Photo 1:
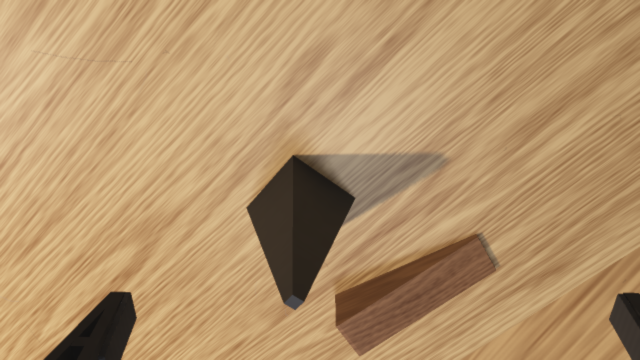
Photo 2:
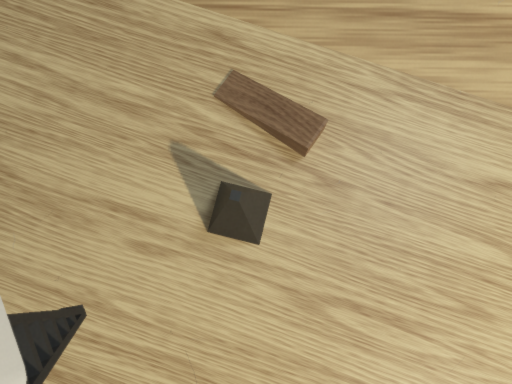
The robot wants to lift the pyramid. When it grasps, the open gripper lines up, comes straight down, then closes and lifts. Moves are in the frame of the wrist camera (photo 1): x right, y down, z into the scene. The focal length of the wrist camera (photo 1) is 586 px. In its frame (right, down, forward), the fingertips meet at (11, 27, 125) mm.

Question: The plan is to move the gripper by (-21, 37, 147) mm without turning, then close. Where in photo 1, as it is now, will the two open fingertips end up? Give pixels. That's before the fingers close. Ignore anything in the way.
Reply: (189, 316) and (408, 317)

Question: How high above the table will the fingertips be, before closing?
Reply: 45 mm

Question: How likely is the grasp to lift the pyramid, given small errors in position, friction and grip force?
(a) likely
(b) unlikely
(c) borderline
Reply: b
